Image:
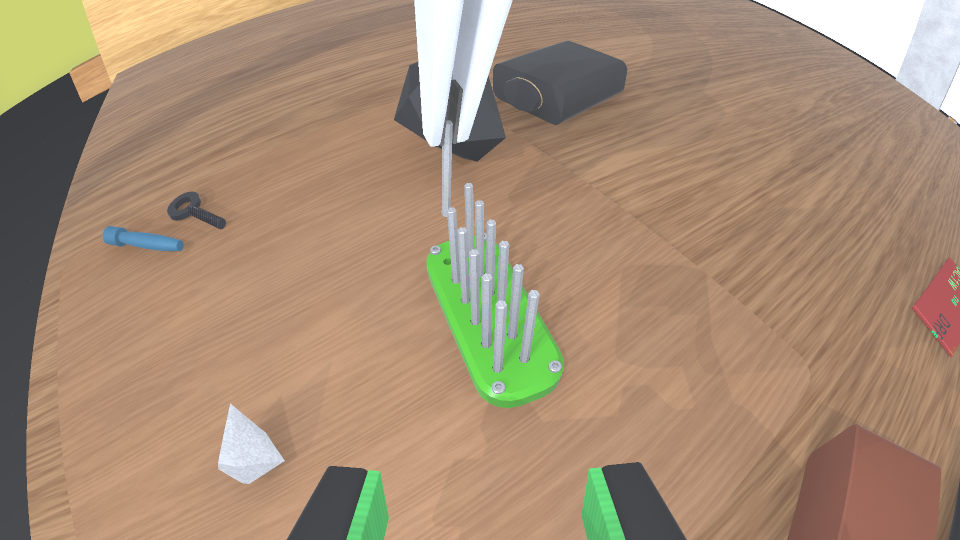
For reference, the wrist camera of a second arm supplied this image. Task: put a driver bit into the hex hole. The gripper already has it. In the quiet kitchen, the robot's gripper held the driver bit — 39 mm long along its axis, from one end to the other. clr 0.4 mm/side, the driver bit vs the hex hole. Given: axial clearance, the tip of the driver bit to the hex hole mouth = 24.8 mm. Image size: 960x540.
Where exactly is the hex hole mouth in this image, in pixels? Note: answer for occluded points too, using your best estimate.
(447, 261)
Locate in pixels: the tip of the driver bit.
(446, 214)
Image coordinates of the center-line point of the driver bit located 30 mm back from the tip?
(447, 146)
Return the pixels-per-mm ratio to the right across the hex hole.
2.5
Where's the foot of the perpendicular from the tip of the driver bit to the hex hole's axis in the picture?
(443, 214)
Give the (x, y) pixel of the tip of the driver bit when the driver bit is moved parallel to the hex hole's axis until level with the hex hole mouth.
(449, 261)
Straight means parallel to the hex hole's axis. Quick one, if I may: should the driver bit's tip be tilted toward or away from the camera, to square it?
Toward
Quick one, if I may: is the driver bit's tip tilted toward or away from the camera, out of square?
Away
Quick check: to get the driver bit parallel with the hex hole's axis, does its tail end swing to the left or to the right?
Left
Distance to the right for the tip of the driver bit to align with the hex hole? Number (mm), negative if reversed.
-0.8
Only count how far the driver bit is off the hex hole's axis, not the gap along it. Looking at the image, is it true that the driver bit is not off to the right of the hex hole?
No
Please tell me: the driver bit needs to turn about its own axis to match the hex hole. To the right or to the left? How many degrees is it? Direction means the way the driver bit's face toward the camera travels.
Can't tell exactly from this view: somewhere between 30° left and 11° right. A closer look or another angle would help.
